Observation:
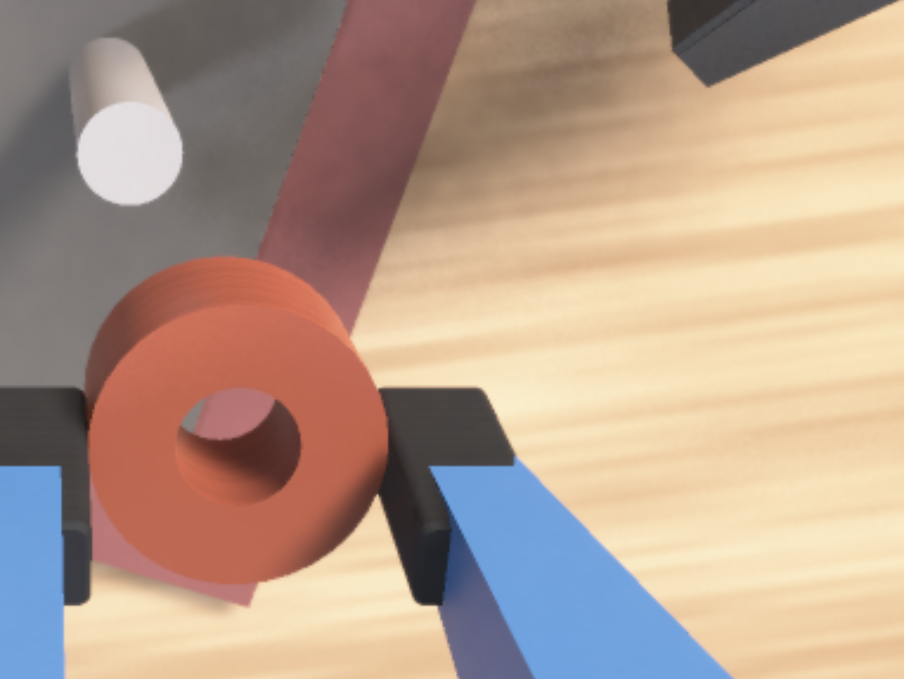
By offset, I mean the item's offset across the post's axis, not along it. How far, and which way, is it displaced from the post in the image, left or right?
1.7 mm right
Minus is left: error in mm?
1.7 mm
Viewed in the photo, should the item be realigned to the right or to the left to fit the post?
Left
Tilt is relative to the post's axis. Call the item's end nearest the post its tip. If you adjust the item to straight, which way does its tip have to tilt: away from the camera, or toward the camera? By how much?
Away from the camera, 2 degrees
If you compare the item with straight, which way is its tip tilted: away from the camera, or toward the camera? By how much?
Toward the camera, 2 degrees
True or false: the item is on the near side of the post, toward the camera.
False
